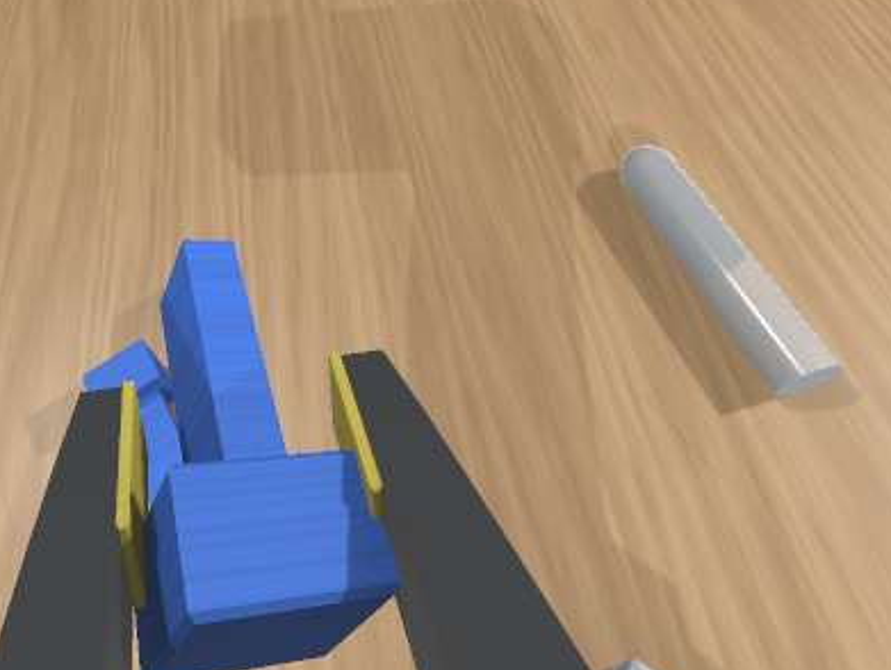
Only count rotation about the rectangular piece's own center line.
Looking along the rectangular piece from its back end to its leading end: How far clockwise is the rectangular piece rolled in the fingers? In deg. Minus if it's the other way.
19

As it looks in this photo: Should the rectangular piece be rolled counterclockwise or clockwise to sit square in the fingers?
counterclockwise

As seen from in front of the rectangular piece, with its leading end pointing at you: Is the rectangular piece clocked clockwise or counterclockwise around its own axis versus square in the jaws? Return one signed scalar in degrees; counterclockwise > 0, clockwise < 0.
19

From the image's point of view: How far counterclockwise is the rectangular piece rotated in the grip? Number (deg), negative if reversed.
-19
